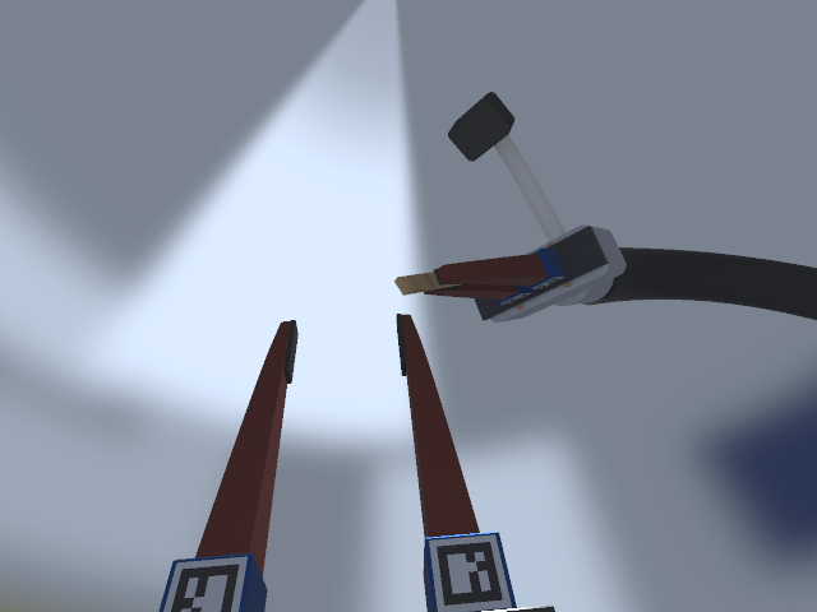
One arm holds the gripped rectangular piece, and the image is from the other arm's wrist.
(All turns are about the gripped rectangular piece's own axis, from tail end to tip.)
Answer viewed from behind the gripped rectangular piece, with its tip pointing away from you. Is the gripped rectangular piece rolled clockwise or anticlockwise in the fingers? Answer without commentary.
clockwise
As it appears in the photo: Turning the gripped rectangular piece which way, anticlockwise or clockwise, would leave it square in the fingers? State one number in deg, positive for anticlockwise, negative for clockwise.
-13
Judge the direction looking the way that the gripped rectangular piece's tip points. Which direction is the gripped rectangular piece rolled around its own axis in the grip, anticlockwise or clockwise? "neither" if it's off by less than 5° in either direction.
clockwise
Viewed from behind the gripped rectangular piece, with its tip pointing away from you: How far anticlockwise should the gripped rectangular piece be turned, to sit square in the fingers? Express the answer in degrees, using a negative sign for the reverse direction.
13
